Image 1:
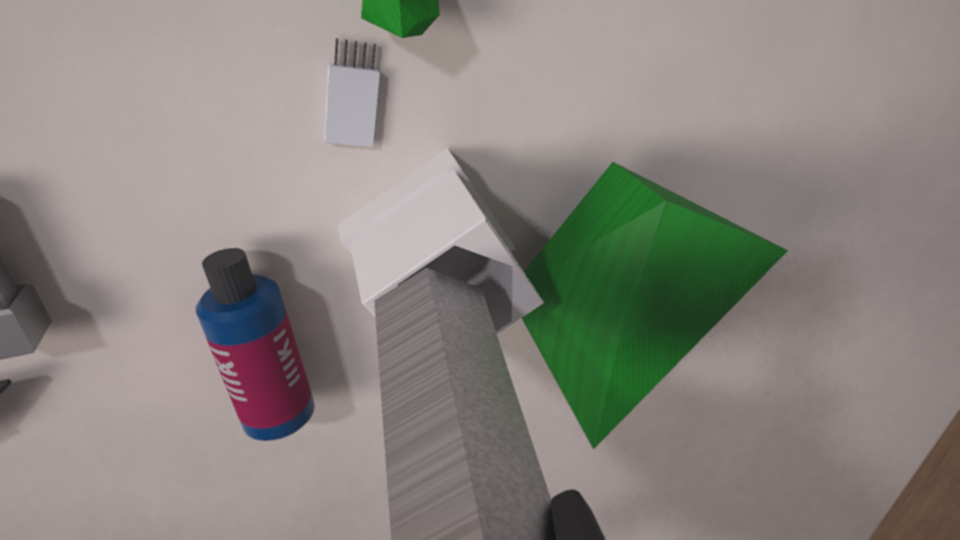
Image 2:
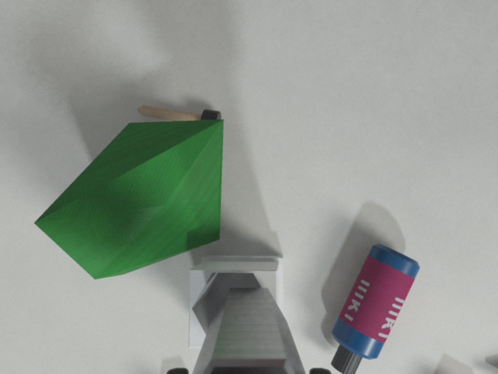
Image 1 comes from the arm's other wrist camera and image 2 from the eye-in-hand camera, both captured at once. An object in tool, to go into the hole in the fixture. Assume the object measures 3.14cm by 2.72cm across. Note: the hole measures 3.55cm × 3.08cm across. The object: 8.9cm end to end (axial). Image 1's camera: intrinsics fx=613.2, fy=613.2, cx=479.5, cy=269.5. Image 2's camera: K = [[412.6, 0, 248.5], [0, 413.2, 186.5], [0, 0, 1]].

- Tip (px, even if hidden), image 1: (429, 315)
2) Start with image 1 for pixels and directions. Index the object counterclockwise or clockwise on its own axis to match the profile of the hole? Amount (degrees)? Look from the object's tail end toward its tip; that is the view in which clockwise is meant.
0°
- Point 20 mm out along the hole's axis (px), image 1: (476, 347)
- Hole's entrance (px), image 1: (457, 303)
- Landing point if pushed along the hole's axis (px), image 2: (249, 318)
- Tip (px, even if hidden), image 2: (248, 320)
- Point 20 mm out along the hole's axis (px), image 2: (225, 320)
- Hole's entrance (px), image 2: (232, 309)
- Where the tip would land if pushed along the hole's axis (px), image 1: (427, 309)
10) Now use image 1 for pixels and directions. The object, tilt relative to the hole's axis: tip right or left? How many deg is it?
Right, 5°
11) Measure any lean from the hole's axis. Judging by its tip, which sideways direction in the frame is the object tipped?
Right
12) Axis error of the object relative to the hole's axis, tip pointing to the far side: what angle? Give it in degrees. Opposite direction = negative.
-1
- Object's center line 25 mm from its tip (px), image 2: (248, 337)
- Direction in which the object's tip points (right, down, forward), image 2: [0.00, 0.07, 1.00]
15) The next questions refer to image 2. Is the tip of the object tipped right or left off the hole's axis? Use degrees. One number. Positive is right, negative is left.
-5
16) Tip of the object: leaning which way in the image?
Left
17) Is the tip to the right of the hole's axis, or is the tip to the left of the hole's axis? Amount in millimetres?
Right, 7.3 mm
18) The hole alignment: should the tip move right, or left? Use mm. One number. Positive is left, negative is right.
+7.3
